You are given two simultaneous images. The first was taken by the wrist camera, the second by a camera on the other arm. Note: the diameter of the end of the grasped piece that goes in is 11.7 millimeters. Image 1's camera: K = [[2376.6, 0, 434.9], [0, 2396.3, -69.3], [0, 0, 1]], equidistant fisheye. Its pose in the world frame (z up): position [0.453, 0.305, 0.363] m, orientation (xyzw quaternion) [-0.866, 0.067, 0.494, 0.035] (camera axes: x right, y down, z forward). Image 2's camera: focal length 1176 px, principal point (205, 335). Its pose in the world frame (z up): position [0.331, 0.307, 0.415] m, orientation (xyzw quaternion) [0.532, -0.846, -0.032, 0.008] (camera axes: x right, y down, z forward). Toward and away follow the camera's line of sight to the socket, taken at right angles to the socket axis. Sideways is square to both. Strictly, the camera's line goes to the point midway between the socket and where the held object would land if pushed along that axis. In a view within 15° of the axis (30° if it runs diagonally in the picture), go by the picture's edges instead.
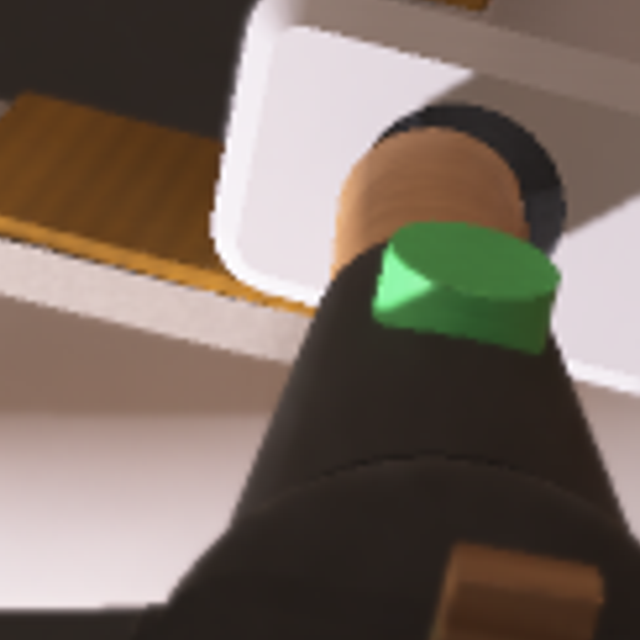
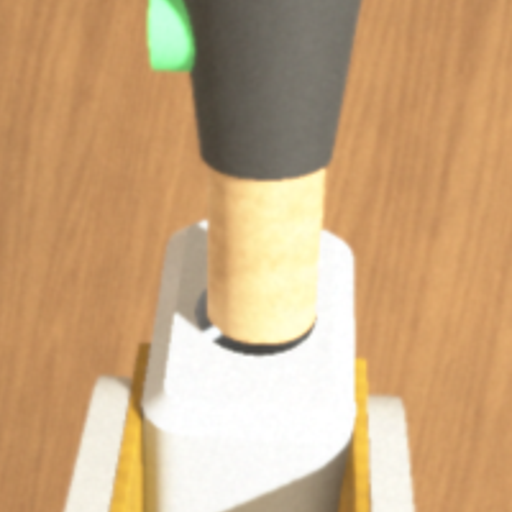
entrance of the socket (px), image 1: (460, 204)
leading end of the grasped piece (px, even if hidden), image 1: (431, 213)
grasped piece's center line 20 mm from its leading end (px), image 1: (430, 351)
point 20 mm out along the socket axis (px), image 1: (393, 336)
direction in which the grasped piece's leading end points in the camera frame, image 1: [0.00, -0.27, 0.96]
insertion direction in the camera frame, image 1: [0.20, -0.26, 0.95]
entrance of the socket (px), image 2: (255, 313)
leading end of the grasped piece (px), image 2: (261, 315)
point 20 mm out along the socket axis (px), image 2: (266, 163)
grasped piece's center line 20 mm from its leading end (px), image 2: (266, 143)
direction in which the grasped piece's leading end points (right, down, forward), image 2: [0.00, 0.84, 0.55]
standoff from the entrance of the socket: 1.2 mm
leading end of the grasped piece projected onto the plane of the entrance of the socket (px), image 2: (260, 323)
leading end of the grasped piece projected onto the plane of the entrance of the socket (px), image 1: (434, 205)
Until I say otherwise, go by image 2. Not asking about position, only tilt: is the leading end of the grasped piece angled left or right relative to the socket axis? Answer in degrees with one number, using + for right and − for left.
2
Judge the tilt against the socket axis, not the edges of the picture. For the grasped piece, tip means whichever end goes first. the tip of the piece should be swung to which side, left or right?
left
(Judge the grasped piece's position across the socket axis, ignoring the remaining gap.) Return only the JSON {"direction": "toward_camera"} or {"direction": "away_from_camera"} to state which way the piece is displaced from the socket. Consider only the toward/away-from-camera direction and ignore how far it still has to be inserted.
{"direction": "toward_camera"}
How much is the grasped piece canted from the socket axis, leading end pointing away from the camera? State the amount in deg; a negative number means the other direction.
-11
